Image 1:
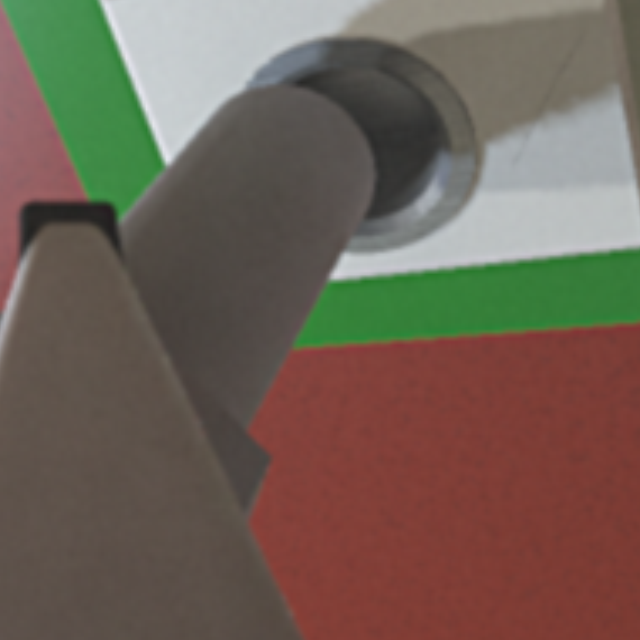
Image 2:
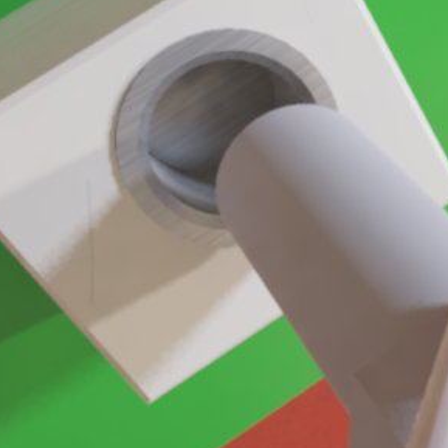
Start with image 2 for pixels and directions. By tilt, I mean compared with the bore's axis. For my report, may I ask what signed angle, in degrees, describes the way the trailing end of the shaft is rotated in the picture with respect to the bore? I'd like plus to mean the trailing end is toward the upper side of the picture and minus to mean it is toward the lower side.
-4°
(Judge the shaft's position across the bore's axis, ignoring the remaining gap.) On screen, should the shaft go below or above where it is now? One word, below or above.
above
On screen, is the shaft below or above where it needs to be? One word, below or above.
below
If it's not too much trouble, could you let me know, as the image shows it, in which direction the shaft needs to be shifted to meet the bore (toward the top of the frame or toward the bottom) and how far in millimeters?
Toward the top of the frame, 3.5 mm
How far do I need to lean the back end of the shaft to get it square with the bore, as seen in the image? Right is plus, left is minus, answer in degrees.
-3°
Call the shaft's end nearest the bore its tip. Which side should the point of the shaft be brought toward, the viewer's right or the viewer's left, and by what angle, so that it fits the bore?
The viewer's right, 3°
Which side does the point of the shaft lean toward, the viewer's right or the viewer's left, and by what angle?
The viewer's left, 3°
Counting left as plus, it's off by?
-7.1 mm
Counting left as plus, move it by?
7.1 mm
